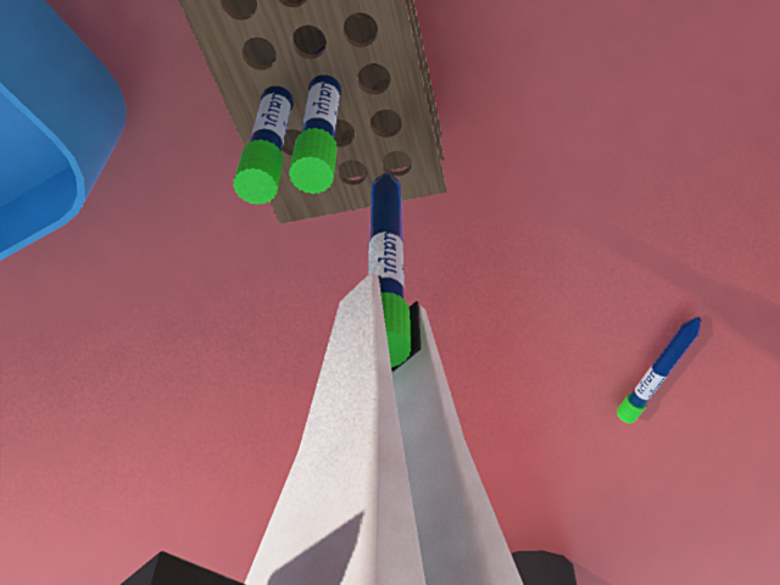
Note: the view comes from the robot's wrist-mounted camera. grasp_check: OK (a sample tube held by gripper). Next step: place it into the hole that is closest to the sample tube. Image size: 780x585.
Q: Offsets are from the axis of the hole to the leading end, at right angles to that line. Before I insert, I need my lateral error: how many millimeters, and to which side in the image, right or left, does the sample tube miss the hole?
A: 3.6 mm, left
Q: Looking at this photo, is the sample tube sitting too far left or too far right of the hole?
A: It's sitting too far left.
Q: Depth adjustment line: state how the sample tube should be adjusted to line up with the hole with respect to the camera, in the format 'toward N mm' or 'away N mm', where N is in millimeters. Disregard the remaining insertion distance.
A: away 2.2 mm
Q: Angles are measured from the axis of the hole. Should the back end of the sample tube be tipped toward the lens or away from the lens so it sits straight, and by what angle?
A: Away from the lens, 6°
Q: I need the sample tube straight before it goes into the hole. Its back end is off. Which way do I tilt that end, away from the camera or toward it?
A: Away from the camera.
